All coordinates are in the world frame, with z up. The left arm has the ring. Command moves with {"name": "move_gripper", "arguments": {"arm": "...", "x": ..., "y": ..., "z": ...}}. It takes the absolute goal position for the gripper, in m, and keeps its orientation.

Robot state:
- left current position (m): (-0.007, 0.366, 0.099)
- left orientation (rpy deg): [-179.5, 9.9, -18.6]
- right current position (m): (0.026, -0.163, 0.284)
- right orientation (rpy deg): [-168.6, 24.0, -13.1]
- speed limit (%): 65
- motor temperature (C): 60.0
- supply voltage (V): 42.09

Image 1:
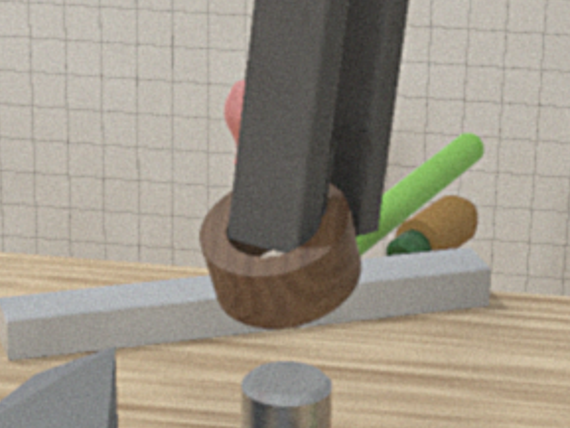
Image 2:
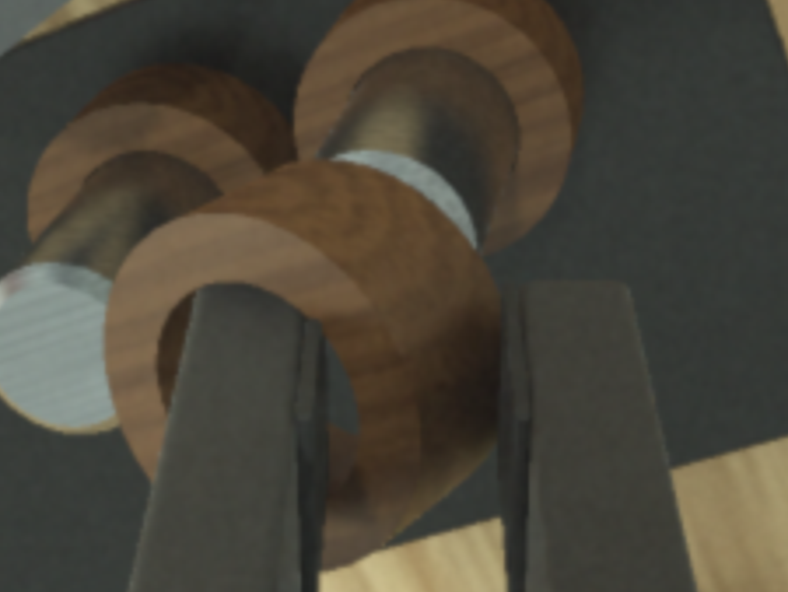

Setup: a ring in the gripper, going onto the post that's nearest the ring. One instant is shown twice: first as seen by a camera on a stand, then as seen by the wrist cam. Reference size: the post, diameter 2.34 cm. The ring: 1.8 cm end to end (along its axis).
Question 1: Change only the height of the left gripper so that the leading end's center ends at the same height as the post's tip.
{"name": "move_gripper", "arguments": {"arm": "left", "x": -0.007, "y": 0.366, "z": 0.073}}
